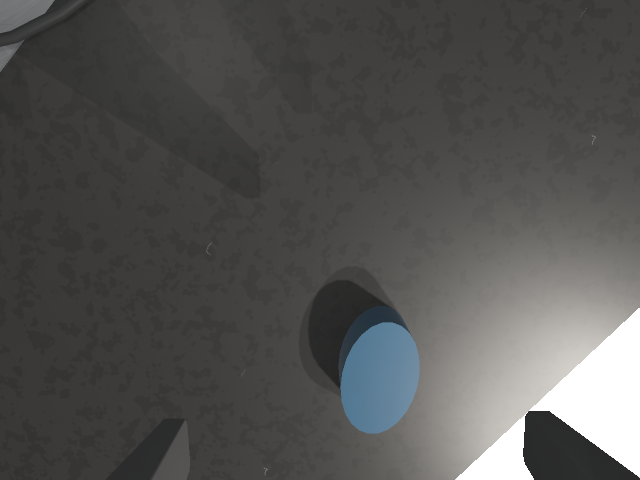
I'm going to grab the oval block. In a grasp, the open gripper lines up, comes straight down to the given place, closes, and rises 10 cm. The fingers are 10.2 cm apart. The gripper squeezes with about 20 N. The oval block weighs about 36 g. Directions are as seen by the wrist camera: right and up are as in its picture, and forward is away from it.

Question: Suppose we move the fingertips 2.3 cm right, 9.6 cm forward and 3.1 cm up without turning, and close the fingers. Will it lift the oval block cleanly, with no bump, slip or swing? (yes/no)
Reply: no

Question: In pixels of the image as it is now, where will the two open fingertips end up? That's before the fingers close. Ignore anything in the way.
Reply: (286, 300) and (490, 296)

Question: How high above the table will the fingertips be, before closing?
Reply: 0.8 cm

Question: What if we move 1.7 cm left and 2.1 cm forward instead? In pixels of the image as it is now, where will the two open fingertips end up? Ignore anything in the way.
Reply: (155, 418) and (449, 411)

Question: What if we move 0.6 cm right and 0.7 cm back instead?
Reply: (204, 453) and (556, 445)

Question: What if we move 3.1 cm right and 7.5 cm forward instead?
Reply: (300, 374) and (523, 369)

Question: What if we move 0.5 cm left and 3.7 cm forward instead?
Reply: (200, 401) and (468, 395)

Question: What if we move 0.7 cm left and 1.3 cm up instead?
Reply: (164, 400) and (500, 392)

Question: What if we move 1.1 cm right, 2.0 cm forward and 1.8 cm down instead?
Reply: (235, 470) and (530, 464)
